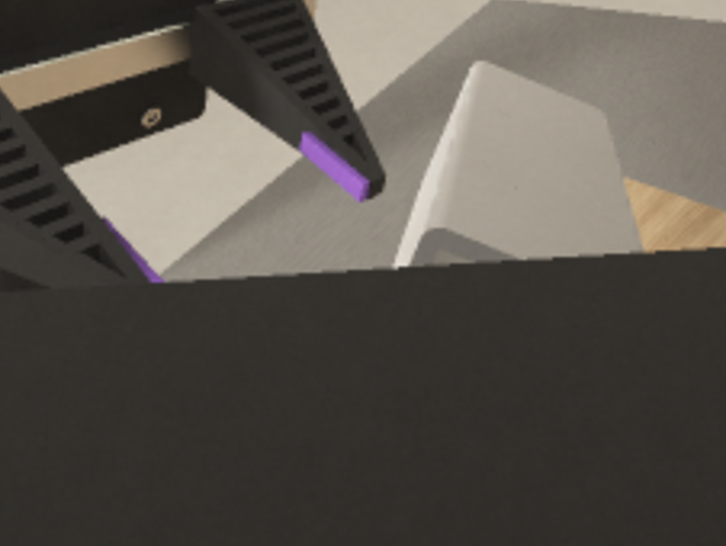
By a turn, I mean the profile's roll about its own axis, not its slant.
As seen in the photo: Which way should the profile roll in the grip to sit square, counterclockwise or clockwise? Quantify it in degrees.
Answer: counterclockwise, 27°
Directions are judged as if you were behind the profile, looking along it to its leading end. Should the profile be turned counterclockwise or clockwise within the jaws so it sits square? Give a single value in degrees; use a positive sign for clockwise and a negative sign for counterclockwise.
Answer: -27
